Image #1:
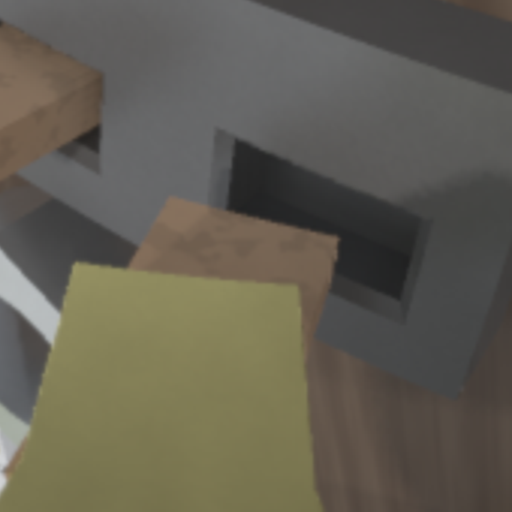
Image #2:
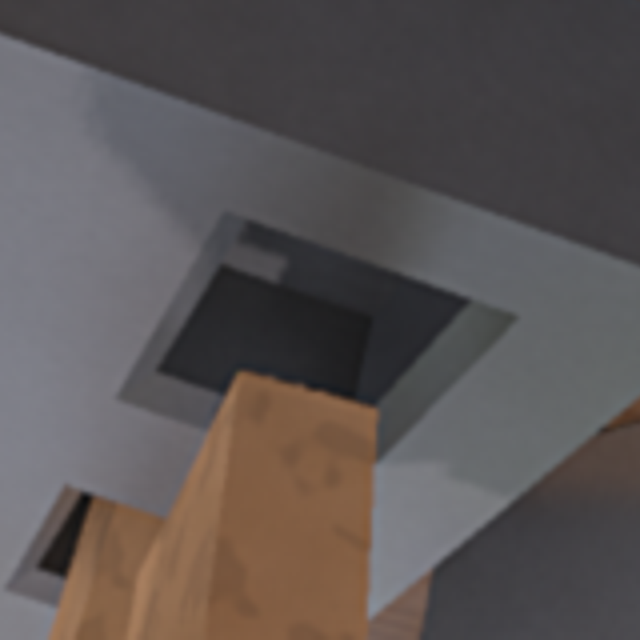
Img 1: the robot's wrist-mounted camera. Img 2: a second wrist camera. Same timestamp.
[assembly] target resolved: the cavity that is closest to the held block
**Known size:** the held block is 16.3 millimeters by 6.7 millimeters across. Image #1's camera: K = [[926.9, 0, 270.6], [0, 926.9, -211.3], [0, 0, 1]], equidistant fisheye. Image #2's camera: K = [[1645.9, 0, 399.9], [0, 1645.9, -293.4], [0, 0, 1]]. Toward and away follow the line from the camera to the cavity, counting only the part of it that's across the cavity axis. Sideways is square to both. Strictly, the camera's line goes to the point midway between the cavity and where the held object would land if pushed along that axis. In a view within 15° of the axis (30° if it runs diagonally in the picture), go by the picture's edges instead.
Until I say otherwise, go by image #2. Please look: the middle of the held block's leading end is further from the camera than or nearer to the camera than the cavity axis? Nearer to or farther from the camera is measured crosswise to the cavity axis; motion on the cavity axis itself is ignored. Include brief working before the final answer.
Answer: Image #2: tip at [254, 485], cavity at [298, 362]
Image #1: tip at [252, 238], cavity at [309, 228]
Let g be the gap along the axis, d the offset away from image #2's camera, and s the offset to the right in image #2
s ≈ -0.6 mm
In image #2 it looks 5.8 mm out along the axis: 0.92 g + 0.4 d = 5.8
In image #1 it looks -3.1 mm across the axis (right is positive): -0.81 d + 0.59 s = -3.1
Solving: g = 4.8 mm, d = 3.4 mm
Answer: Further

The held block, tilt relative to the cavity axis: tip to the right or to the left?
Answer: Left

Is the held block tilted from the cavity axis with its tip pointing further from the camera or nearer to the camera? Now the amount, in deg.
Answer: Further, 16 degrees

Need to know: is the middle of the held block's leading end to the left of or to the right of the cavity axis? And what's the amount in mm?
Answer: Left, 0.6 mm
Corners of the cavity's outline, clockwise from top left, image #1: [226, 143], [415, 225], [393, 309], [216, 227]
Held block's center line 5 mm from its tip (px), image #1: [236, 272]
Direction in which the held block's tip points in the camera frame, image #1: [0.26, -0.25, 0.93]
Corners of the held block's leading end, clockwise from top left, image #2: [249, 371], [360, 402], [258, 587], [155, 561]
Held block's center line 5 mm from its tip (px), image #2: [242, 583]
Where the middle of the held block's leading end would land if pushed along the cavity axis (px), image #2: [278, 386]
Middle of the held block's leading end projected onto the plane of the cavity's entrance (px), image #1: [278, 214]
